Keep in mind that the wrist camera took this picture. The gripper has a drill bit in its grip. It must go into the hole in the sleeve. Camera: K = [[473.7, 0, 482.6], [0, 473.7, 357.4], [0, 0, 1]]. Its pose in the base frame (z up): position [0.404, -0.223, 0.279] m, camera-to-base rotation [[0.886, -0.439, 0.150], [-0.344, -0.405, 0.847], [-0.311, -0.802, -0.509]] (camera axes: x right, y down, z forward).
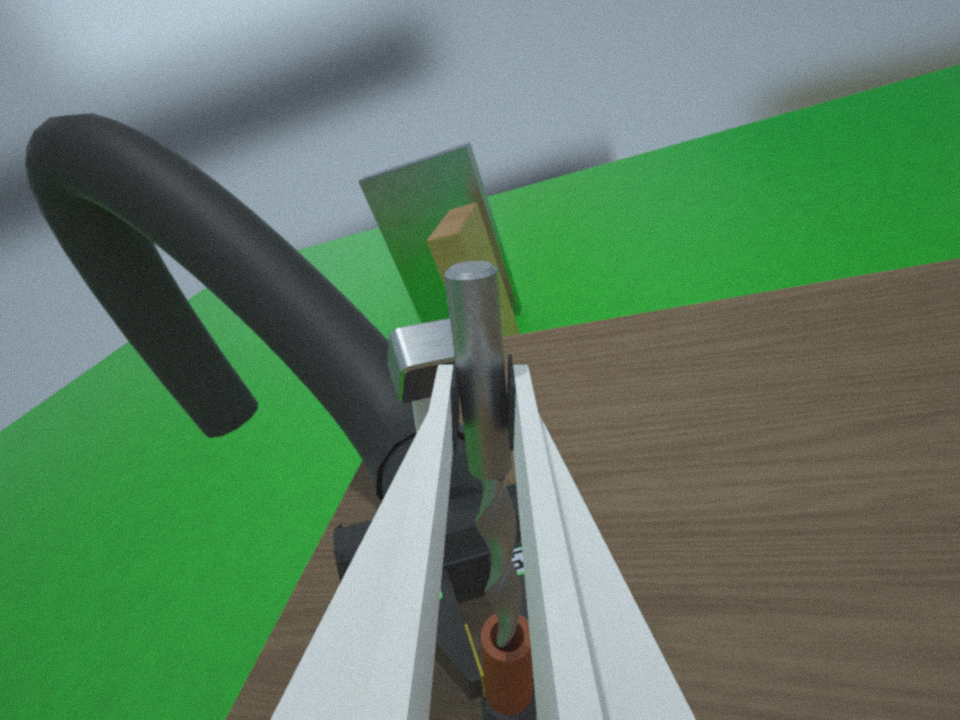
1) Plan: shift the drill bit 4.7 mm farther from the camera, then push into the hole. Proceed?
Not yet. Swing the drill bit's rear end 2.6° right, pivoting on its leading end. Then make that move, and guide it straight in.
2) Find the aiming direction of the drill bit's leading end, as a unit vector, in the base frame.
[-0.25, -0.02, -0.97]
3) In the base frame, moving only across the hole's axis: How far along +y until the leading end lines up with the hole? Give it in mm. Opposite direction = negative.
+4.4
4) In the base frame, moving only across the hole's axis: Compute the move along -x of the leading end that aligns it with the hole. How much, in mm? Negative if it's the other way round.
-1.6
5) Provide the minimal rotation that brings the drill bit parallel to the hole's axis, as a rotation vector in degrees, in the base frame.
[1, 2, 0]
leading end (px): (506, 630)
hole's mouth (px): (507, 635)
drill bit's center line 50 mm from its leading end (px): (495, 519)
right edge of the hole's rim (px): (524, 634)
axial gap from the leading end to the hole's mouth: 9.4 mm
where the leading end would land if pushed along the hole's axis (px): (507, 648)
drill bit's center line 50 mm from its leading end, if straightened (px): (503, 519)
